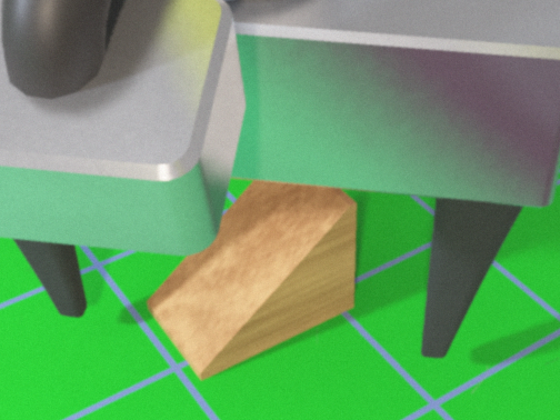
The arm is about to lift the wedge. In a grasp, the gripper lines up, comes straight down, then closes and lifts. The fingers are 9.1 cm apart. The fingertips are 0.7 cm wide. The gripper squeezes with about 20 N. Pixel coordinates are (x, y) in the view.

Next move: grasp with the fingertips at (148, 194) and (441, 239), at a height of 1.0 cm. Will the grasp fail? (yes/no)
yes
